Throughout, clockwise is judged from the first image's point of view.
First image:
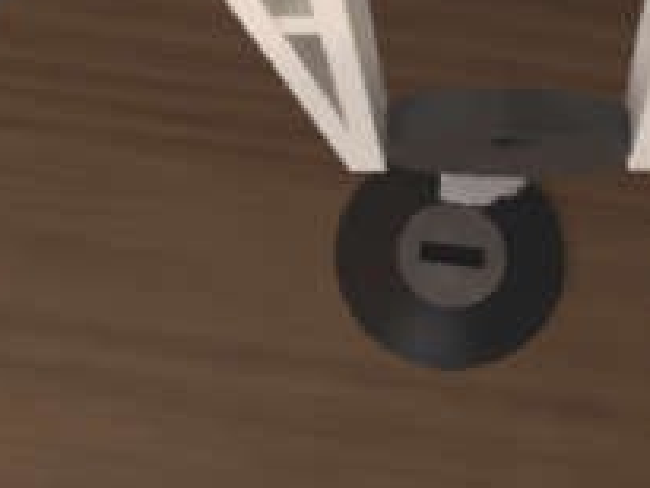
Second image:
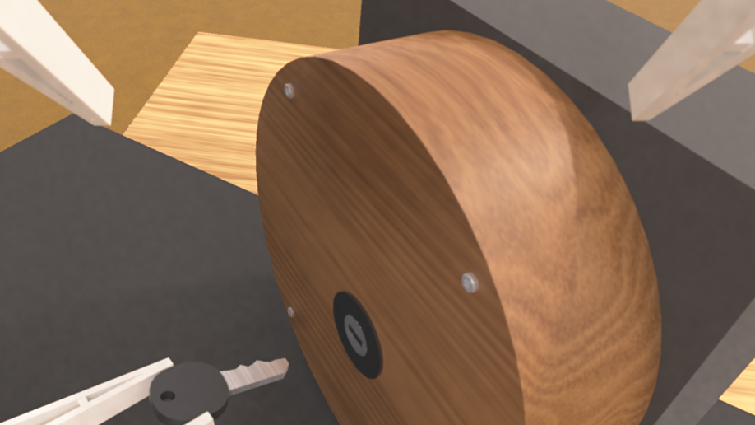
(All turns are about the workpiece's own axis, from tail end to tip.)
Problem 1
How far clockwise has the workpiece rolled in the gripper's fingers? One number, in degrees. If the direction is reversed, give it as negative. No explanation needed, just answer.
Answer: +2
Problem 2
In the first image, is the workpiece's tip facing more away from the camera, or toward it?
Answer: Away
